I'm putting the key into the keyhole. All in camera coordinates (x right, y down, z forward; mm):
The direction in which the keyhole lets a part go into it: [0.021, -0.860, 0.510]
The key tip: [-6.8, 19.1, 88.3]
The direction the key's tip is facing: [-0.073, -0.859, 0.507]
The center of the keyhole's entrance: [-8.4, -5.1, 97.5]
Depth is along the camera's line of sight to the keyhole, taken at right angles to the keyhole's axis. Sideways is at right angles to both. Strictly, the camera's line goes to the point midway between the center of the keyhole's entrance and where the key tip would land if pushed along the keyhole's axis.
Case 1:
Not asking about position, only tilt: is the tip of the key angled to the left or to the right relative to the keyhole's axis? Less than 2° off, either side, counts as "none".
left
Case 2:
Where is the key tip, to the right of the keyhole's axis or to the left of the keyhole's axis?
right
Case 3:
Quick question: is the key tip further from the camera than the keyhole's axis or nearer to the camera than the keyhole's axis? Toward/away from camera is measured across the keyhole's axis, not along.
further
